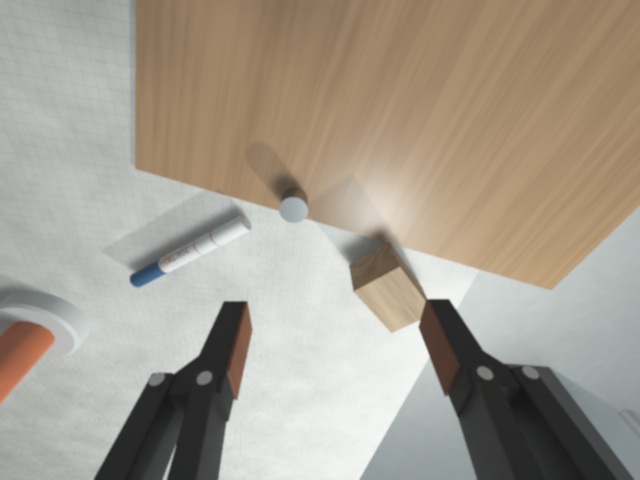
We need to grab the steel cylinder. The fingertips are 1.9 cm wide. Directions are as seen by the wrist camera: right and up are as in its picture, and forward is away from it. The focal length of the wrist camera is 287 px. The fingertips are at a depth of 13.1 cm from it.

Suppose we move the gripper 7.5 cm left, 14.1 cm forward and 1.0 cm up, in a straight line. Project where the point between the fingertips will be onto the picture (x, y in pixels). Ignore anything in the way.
(248, 264)

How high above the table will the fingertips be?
2.4 cm

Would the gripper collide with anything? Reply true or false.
false
